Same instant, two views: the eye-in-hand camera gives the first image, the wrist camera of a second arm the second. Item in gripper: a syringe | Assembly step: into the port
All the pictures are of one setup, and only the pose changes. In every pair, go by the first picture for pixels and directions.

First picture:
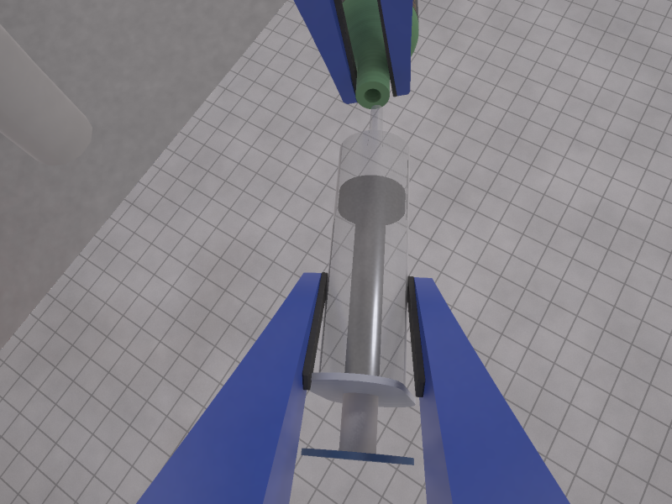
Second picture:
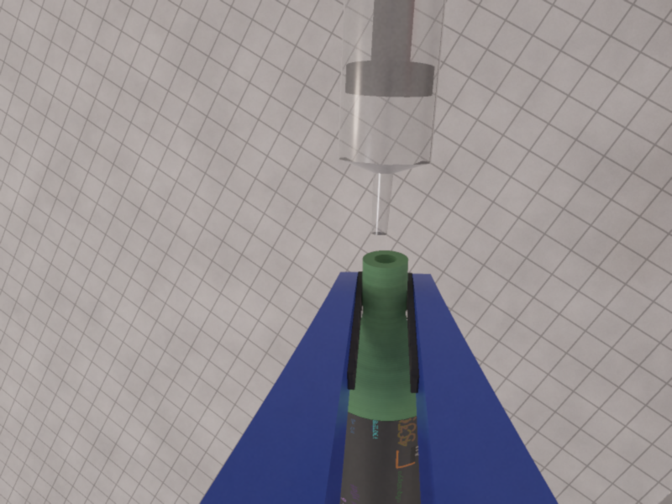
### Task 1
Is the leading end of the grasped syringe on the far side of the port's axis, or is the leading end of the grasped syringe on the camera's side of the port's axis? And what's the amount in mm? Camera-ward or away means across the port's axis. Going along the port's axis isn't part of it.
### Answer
0 mm
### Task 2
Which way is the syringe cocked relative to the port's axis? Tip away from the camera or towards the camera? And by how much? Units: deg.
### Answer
Towards, 8°
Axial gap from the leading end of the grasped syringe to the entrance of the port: 7 mm

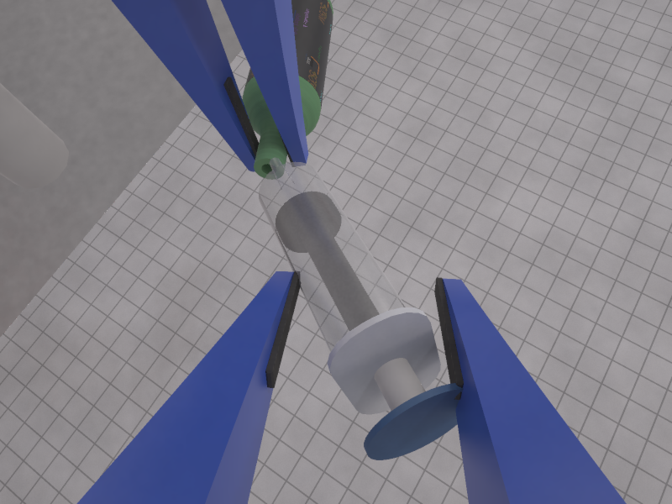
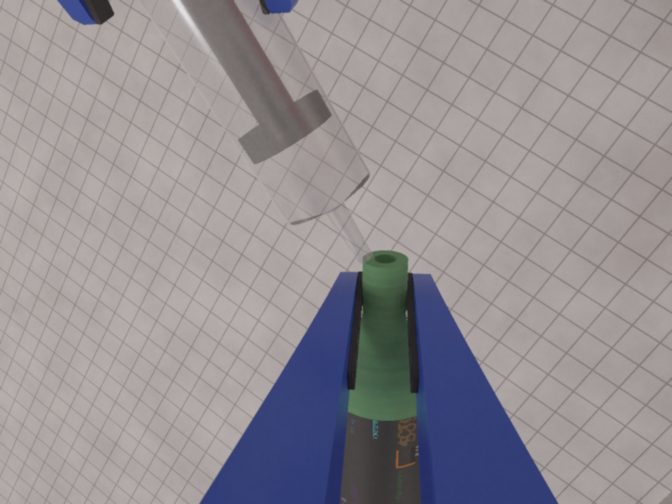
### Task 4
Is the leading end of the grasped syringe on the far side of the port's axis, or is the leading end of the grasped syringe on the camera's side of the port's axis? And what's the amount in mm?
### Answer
Camera's side, 7 mm
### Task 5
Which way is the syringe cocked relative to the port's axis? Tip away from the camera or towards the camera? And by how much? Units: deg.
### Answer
Away, 19°
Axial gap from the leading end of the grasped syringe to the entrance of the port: 2 mm

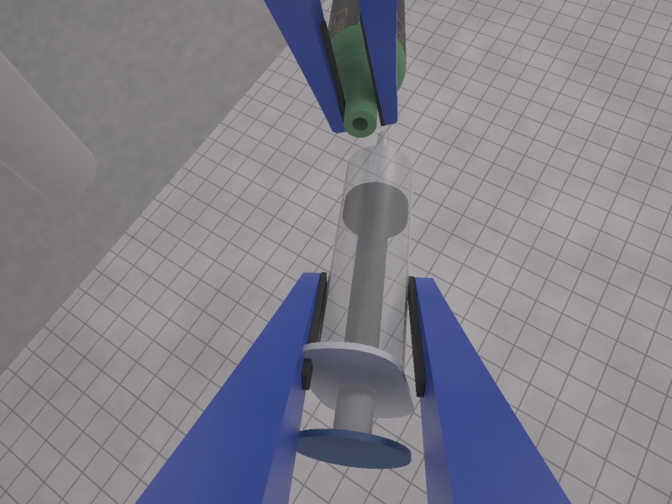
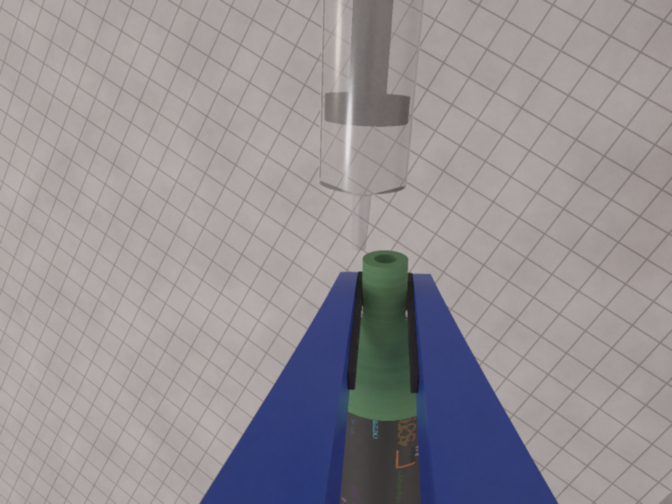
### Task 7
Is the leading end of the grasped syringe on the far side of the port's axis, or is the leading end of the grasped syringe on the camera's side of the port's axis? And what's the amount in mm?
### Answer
Far side, 4 mm
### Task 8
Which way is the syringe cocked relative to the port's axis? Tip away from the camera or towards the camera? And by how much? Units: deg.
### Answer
Towards, 1°
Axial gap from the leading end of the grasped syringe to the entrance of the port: 0 mm

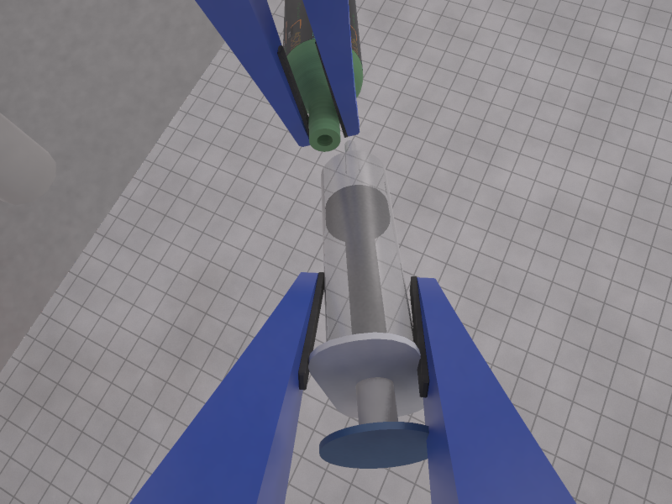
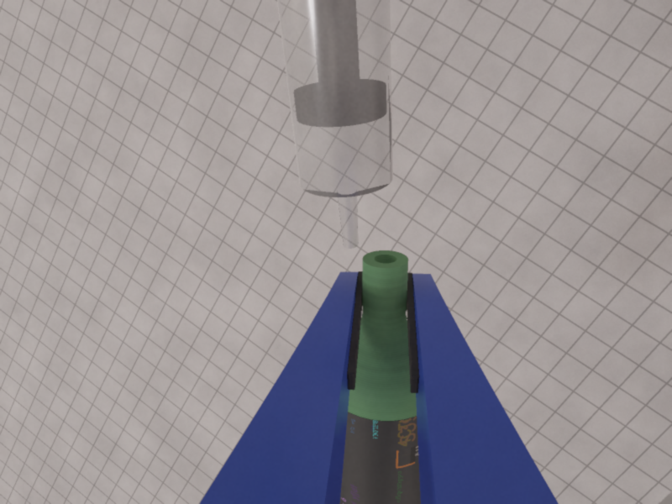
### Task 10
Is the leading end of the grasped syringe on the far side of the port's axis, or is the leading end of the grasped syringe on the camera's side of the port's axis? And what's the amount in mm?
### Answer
0 mm
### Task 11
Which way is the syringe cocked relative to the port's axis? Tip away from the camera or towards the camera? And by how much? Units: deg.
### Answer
Away, 8°
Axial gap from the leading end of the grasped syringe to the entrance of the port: 3 mm
